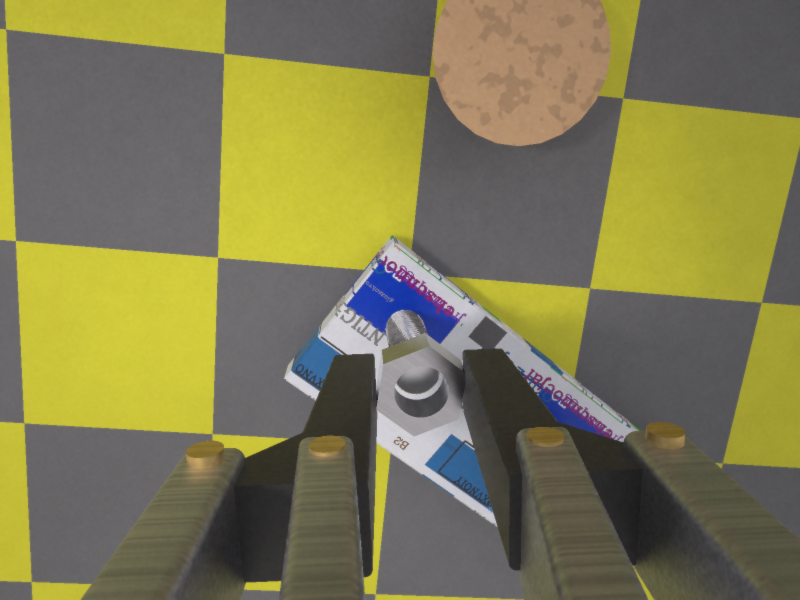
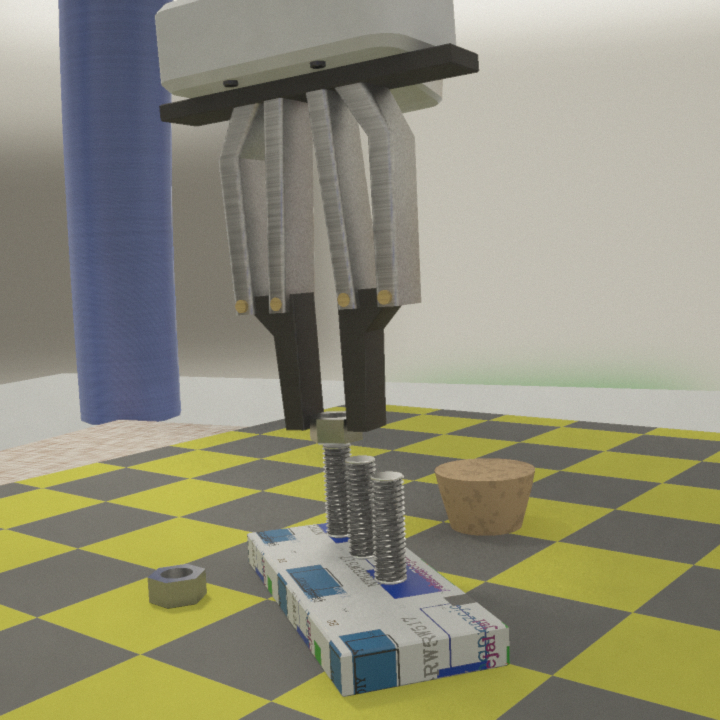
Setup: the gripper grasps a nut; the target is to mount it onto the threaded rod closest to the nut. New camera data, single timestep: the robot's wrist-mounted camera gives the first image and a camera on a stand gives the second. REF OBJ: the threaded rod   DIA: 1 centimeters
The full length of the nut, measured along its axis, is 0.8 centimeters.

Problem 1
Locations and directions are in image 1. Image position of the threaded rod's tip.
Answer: [416, 372]

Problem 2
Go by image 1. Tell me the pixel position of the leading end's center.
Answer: [417, 375]

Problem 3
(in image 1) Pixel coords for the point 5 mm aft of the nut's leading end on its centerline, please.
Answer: [419, 385]

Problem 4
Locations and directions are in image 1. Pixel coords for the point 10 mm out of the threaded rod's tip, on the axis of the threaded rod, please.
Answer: [421, 392]

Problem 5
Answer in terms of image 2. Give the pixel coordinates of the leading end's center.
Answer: [336, 439]

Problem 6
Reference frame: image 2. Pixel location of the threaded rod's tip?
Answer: [336, 444]

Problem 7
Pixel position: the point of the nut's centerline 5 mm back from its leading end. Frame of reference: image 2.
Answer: [335, 425]

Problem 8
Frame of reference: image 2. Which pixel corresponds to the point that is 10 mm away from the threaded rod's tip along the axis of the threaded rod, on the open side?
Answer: [335, 415]

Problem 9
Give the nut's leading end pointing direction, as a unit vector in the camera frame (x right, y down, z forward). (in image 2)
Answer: [0.04, 0.99, 0.12]

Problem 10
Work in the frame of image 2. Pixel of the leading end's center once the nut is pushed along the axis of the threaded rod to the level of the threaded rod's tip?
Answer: [336, 444]

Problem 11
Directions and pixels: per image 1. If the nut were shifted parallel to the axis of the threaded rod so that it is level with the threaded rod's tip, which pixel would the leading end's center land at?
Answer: [416, 372]
